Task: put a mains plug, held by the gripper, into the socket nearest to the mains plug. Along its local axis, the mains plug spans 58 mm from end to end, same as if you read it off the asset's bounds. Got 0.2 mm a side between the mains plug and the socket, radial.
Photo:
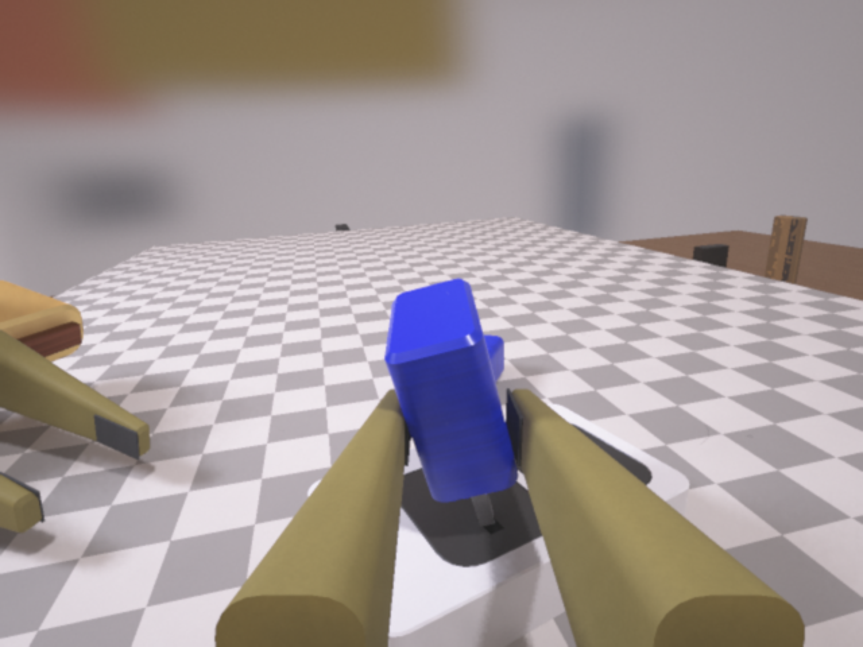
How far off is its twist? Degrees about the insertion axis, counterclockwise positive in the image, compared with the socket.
-28
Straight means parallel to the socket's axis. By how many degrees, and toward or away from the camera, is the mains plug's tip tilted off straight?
7 degrees, away from the camera.
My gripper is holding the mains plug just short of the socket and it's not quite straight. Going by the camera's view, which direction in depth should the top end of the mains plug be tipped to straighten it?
Away from the camera
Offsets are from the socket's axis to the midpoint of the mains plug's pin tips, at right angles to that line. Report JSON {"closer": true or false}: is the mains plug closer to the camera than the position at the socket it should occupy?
{"closer": false}
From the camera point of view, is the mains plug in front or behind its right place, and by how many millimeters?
Behind, 3 mm
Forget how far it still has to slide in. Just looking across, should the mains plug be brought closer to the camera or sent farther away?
closer
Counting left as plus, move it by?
4 mm
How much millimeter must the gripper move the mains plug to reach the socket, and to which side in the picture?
4 mm to the left
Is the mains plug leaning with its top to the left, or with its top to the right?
Top to the left
